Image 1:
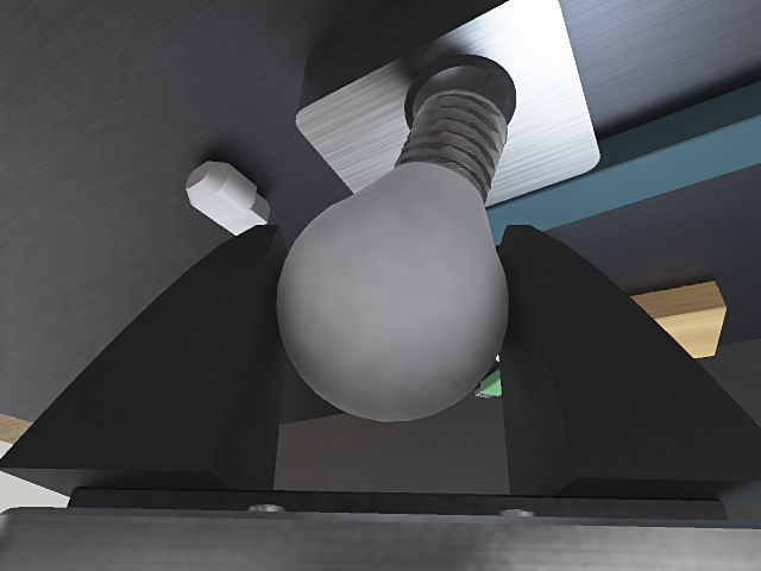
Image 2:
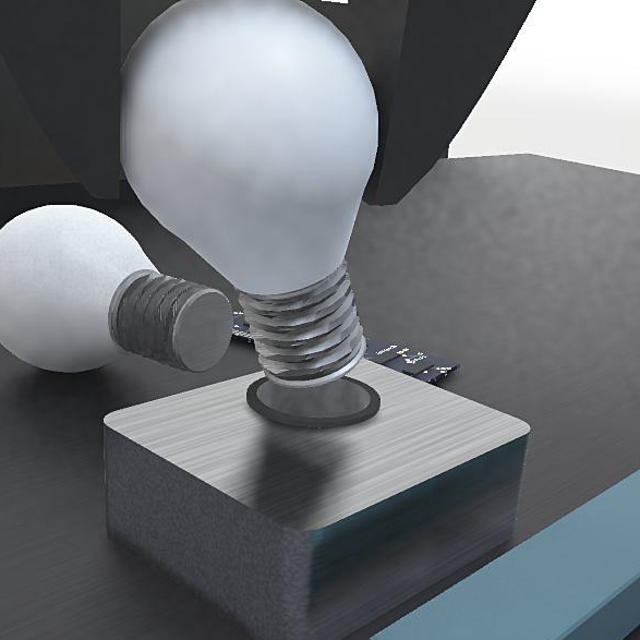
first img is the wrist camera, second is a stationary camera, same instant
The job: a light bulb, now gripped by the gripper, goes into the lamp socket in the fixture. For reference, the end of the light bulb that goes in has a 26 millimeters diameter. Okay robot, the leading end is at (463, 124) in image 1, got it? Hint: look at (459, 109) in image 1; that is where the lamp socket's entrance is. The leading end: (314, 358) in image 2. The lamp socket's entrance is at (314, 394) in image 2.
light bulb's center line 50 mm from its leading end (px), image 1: (402, 276)
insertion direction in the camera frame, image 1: [0.02, -0.83, 0.56]
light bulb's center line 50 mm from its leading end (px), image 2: (258, 162)
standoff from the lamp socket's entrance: 8.8 mm
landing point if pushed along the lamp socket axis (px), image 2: (312, 392)
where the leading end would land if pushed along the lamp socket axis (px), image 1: (460, 104)
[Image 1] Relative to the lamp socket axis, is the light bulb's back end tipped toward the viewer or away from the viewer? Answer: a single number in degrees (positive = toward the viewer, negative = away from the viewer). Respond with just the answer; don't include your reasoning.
-4
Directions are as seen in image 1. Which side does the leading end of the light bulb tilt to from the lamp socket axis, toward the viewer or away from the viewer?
toward
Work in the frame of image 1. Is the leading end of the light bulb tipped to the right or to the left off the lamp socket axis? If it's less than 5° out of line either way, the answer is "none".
right
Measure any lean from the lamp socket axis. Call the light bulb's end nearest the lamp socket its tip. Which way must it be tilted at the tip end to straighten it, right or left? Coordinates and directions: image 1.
left
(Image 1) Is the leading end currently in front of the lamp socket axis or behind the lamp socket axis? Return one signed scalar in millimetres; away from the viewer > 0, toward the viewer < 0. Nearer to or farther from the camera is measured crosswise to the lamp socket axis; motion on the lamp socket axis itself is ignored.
-1.6
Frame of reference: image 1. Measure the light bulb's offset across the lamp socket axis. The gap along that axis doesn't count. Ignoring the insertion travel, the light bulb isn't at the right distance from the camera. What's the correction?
Move it farther from the camera.
